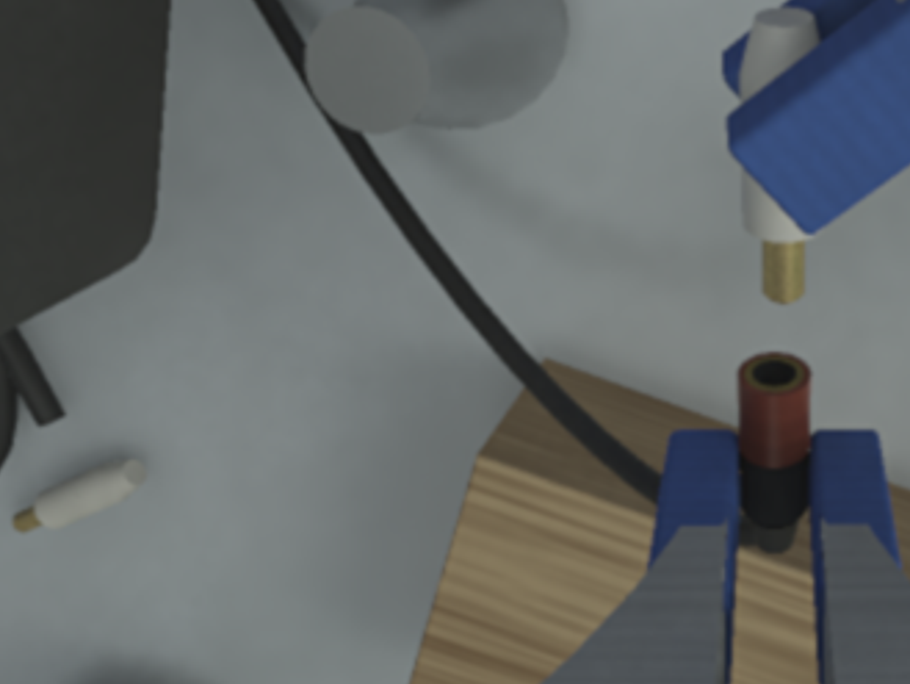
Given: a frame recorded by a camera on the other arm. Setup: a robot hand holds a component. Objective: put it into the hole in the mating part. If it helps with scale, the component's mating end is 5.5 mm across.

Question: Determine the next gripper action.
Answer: Move the component 0.0012 m left and 0.0018 m to the near side. Then guide it straight in.
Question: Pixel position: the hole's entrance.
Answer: (774, 373)
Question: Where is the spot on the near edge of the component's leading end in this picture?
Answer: (783, 304)
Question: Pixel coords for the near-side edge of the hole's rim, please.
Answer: (774, 387)
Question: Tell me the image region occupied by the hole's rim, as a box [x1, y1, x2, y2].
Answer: [751, 360, 796, 387]
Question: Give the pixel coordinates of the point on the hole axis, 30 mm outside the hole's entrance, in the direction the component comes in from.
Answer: (774, 170)
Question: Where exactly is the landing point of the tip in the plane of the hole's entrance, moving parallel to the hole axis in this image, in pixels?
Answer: (783, 365)
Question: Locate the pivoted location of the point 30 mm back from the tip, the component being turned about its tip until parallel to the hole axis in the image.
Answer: (784, 78)
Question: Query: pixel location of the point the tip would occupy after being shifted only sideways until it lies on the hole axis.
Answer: (774, 303)
